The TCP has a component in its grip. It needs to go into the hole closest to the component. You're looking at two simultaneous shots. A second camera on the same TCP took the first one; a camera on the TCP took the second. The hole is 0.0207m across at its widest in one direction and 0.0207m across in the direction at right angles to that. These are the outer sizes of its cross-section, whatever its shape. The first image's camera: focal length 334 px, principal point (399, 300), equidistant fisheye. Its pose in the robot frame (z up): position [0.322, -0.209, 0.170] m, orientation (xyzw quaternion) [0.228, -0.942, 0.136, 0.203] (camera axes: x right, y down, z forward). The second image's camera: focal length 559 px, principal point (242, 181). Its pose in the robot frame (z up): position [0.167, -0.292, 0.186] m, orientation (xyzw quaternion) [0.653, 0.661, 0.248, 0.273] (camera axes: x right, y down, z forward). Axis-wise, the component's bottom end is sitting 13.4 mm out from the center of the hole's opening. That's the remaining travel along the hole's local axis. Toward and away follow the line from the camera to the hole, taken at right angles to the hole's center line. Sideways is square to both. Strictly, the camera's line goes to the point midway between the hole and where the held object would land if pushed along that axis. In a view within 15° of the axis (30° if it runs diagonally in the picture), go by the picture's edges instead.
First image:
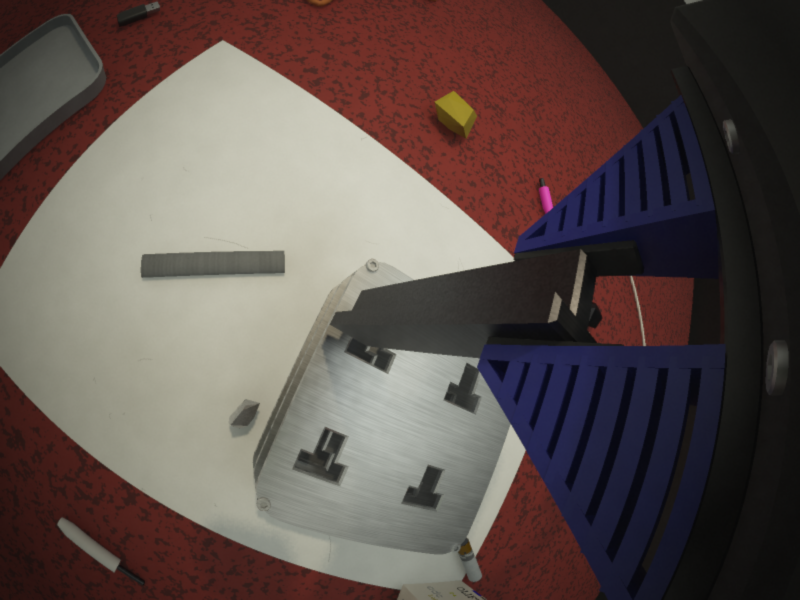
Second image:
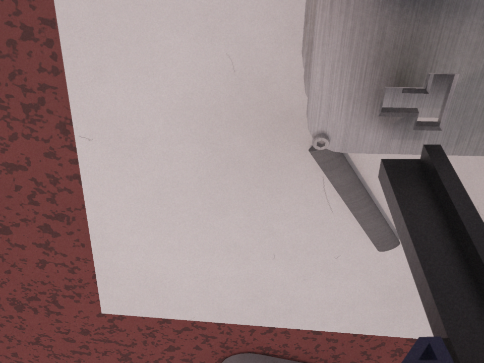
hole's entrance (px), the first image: (376, 340)
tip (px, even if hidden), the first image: (357, 315)
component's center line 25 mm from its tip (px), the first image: (390, 313)
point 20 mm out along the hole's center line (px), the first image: (396, 337)
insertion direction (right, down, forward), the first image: [-0.45, 0.16, 0.88]
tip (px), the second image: (406, 166)
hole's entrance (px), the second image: (415, 102)
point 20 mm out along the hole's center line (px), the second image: (428, 141)
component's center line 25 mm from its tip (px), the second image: (427, 213)
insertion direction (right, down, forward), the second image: [0.04, -0.69, 0.73]
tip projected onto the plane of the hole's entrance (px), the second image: (399, 140)
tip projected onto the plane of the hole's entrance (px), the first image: (347, 319)

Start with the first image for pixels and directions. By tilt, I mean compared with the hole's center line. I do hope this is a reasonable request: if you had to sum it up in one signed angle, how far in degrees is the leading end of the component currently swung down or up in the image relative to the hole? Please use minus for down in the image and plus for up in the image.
+7°

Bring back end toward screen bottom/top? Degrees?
Toward screen top, 7°

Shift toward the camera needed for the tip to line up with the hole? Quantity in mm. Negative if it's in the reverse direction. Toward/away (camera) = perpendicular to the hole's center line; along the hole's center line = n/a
-10.9

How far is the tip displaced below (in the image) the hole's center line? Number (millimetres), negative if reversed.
-12.1

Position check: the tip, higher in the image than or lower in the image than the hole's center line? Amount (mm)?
12.1 mm higher

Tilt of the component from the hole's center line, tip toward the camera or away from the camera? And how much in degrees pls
5° toward

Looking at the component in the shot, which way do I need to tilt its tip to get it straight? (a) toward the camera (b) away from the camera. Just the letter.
b

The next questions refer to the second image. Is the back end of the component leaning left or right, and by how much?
Right, 5°

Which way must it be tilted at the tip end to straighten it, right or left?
right
